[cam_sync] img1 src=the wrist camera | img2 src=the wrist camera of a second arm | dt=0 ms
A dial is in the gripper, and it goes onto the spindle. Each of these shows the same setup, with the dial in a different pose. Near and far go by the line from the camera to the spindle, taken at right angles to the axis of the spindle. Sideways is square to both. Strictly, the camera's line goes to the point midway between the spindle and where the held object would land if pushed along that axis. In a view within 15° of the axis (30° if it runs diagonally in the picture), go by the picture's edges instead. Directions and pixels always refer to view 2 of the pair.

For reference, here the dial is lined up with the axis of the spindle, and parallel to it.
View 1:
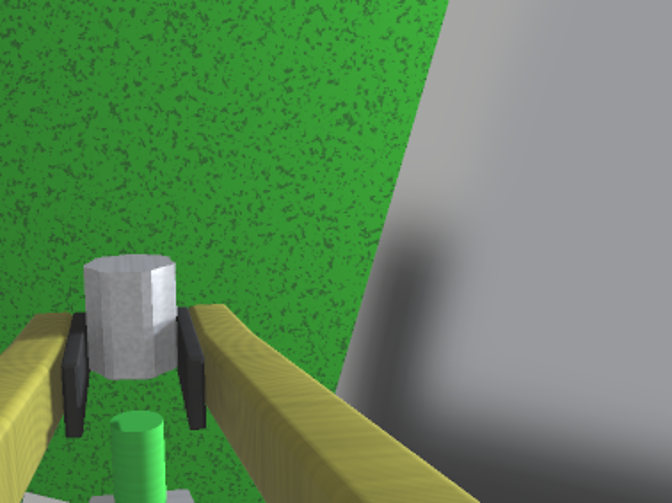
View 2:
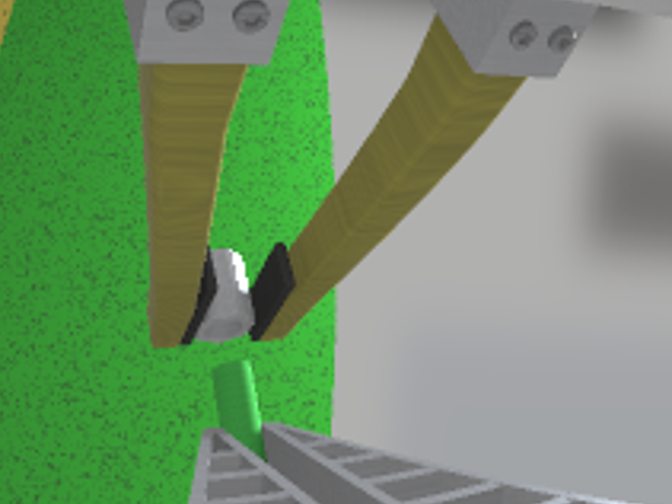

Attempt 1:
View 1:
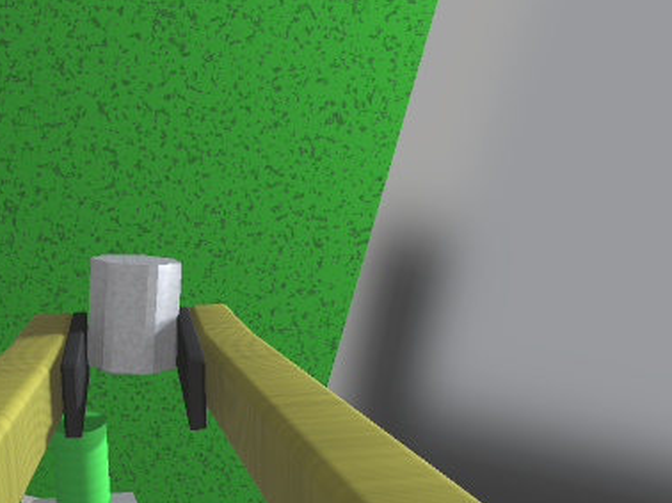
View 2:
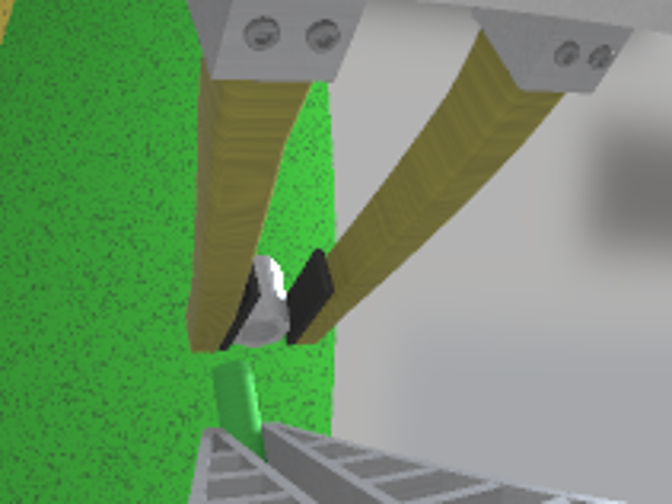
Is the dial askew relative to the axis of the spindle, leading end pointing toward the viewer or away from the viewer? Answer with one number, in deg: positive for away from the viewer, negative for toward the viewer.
-7

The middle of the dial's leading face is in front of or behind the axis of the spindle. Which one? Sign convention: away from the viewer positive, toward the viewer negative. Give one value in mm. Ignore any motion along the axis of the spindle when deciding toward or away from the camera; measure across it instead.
5
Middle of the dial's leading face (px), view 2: (259, 332)
